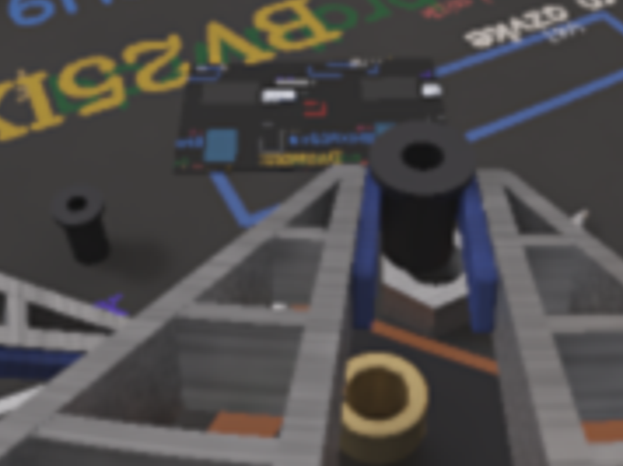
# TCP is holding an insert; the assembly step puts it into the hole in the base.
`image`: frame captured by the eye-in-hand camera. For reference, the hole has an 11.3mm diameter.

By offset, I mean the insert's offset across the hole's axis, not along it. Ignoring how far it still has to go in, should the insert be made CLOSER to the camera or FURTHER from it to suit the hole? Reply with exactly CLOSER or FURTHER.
CLOSER

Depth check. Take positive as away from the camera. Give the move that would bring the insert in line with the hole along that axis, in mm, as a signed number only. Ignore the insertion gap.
-5.7

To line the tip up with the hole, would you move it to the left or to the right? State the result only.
Left

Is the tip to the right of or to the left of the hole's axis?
Right

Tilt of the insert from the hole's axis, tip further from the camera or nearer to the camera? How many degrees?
0°
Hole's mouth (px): x=377, y=392
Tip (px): x=417, y=246
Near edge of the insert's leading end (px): x=417, y=274
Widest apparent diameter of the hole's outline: 64 px
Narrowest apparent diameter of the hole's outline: 53 px
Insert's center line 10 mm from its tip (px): x=420, y=200
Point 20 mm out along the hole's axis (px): x=377, y=326
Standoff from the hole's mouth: 33.3 mm
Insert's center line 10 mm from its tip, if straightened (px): x=420, y=200
